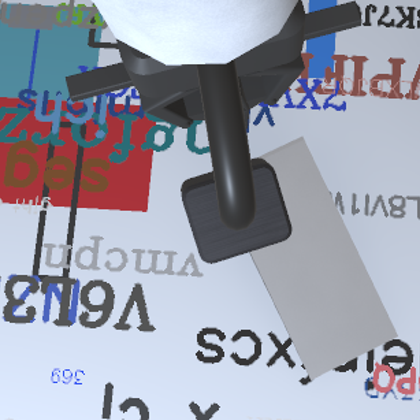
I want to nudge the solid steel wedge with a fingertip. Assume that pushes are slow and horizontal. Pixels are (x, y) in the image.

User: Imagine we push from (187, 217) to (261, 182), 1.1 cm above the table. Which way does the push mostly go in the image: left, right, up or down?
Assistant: right

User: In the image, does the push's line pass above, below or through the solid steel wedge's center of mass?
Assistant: Above it

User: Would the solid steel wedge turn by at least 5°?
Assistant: Yes
